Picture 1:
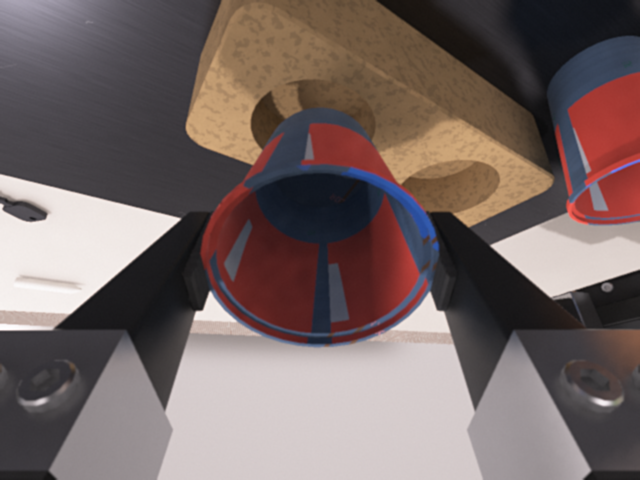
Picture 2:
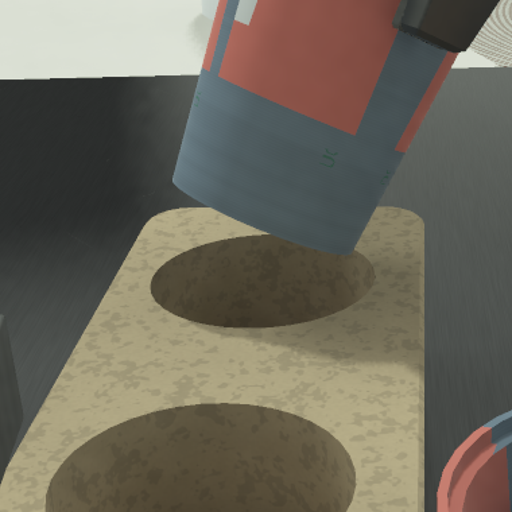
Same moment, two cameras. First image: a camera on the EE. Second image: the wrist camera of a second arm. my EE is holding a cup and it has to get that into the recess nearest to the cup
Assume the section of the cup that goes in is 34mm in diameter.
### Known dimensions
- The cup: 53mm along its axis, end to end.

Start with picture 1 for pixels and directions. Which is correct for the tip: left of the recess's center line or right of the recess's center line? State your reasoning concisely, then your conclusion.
Tip at (319, 162), recess at (313, 131)
Gap along the axis ≈ 12.8 mm
Pushed straight in, it lands at (319, 131)
Its miss has a component of 6.8 px right
Scale that way ≈ 3.0 px/mm
Offset = 6.8 / 3.0 = 2.3 mm
Answer: right
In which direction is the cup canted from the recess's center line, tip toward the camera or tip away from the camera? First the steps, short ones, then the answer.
If it were straight, the cup would be seen about 52° from end-on
It's seen about 24° from end-on
Its back end leans 52 - 24 = 28° toward the camera, so its tip points away from the camera
Answer: away
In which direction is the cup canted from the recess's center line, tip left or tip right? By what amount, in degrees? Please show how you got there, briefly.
Tip at (319, 162)
50 mm back along its center line: (319, 262)
If it were straight, that would be at (319, 318)
The difference has a component of 1.2 px left
At about 4.32 px/mm, that's 1.2 / 4.32 = 0.3 mm
Its back end leans asin(0.3 / 50) = 0° that way
Answer: 0°
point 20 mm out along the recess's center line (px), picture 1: (312, 180)
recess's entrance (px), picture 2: (262, 277)
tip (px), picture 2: (263, 215)
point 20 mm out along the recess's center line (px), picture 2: (255, 172)
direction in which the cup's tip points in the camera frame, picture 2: [-0.38, 0.88, 0.28]
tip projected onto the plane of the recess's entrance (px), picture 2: (267, 281)
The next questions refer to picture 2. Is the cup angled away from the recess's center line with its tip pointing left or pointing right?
left
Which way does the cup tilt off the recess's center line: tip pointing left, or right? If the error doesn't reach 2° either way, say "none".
left
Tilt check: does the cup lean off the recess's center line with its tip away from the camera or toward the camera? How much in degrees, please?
toward, 12°
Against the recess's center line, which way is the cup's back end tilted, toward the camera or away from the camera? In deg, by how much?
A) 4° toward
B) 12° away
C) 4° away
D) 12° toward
B
